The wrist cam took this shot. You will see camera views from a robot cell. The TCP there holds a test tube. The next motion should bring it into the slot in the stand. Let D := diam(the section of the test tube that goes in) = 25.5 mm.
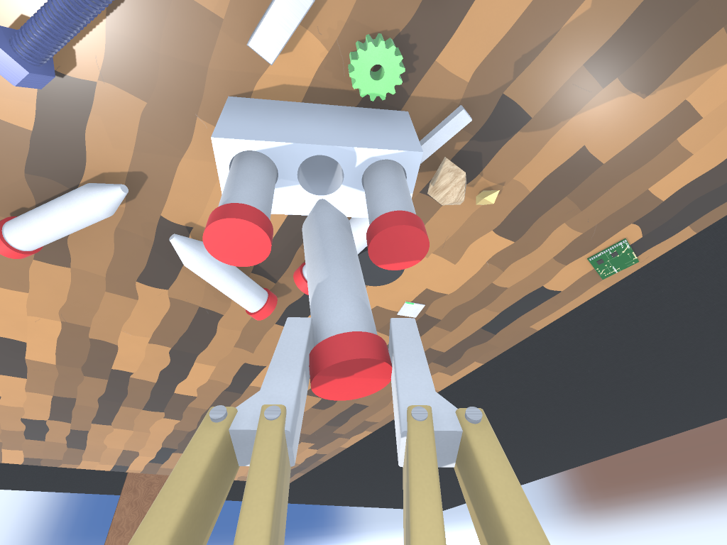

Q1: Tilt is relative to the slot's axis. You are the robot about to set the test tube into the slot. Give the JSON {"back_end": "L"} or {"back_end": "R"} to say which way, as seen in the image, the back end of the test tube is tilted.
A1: {"back_end": "R"}
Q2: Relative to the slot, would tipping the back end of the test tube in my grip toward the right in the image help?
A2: No
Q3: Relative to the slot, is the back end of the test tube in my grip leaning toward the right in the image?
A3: Yes
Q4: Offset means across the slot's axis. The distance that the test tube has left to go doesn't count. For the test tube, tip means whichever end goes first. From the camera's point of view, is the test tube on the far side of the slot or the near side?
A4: The far side
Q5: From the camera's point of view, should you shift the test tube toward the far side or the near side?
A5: The near side
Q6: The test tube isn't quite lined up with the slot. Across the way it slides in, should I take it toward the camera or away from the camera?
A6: toward
